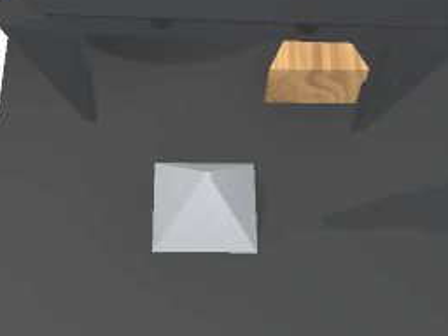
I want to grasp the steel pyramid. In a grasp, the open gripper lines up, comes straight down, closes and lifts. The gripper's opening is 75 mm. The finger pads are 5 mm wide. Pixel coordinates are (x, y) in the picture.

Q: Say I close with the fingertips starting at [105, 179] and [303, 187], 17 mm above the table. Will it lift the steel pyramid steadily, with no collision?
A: No
